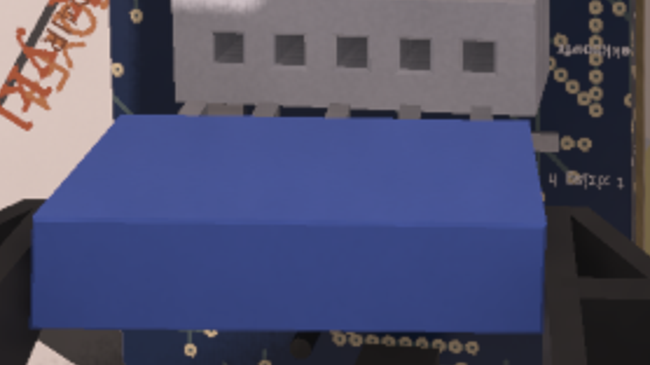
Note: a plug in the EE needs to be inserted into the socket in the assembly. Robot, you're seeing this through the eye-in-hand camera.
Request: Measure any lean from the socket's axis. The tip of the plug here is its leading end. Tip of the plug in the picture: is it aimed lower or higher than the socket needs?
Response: lower

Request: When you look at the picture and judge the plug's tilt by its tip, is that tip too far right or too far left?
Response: The tip is too far left.

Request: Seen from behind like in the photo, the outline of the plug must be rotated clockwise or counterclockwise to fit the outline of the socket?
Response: counterclockwise

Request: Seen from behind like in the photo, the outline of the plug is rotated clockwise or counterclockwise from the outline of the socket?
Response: clockwise

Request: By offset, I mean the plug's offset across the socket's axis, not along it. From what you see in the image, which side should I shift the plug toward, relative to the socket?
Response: The left

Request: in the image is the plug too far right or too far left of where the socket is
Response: too far right

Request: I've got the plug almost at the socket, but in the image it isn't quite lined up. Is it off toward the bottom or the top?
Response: bottom

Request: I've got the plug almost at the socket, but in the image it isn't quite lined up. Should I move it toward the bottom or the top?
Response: top
